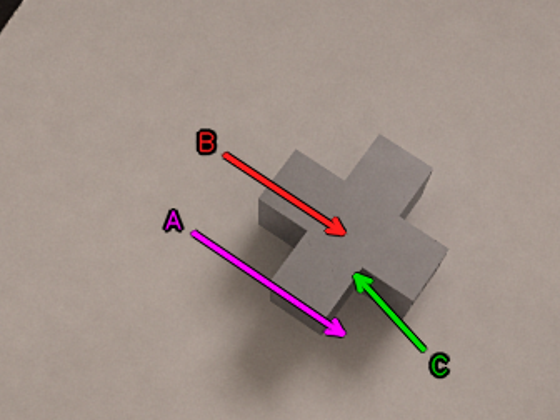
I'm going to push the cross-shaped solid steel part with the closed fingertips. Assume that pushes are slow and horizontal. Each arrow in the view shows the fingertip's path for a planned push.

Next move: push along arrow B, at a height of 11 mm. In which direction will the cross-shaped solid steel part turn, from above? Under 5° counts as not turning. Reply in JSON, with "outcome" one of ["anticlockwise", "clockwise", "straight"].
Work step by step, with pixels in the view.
The push goes from (225, 155) to (342, 232).
In the view, it goes mostly right.
The center of mass is at (349, 236).
The push's line passes through the center of mass.
Pushing right, through the center of mass, slides it with almost no turn.
Answer: {"outcome": "straight"}
